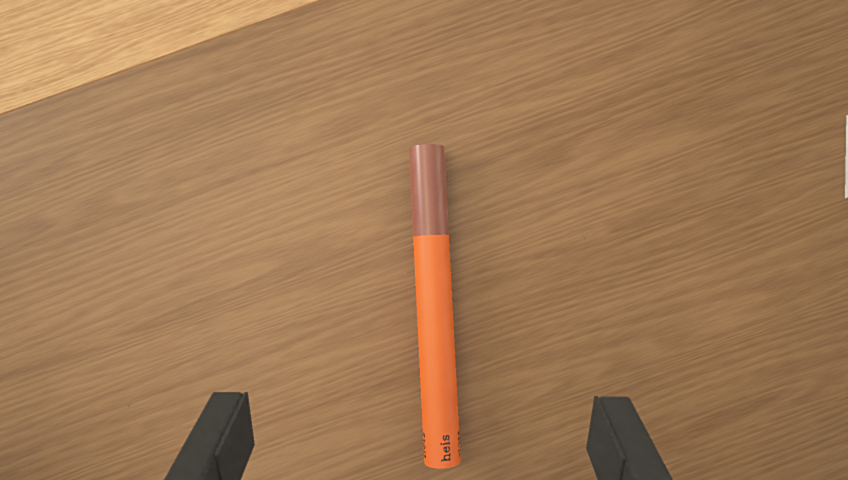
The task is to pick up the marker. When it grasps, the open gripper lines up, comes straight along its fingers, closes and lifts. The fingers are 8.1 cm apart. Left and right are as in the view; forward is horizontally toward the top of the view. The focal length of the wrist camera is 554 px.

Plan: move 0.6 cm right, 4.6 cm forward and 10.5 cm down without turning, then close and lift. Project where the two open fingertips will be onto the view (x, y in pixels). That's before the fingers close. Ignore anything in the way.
(341, 244) and (528, 247)

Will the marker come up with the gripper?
No

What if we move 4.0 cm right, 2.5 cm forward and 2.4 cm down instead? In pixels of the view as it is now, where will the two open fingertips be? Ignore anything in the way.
(420, 307) and (703, 311)
